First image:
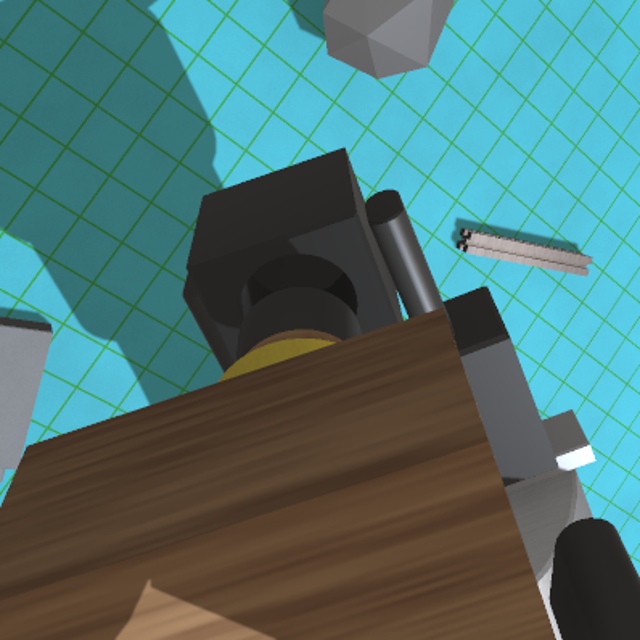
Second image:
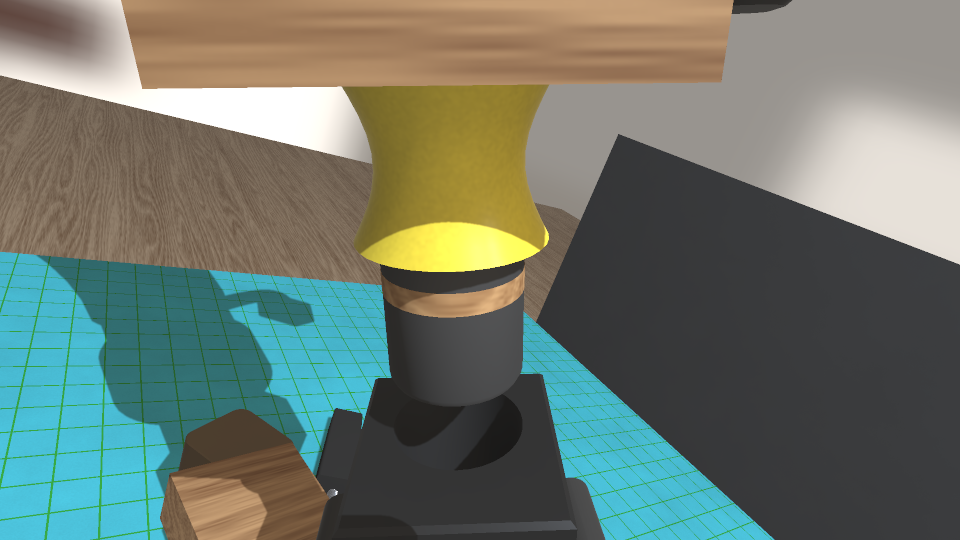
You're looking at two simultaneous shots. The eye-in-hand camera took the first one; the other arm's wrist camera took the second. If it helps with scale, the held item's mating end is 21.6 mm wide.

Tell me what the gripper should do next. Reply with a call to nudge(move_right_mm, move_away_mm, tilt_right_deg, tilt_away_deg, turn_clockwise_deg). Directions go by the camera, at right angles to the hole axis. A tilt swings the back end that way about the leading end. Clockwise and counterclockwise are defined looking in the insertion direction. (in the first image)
nudge(-0.1, 0.1, 0, 1, 0)
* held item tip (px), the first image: (300, 338)
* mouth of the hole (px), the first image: (299, 306)
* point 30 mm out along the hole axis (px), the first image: (301, 404)
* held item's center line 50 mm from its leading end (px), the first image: (305, 555)
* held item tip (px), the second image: (456, 367)
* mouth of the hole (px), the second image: (458, 422)
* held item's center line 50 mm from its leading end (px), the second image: (445, 37)
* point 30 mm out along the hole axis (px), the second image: (452, 261)
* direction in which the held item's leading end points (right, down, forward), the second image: [0.01, 0.93, 0.38]
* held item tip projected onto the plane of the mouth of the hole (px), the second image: (458, 422)
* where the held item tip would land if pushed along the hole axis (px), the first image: (299, 306)
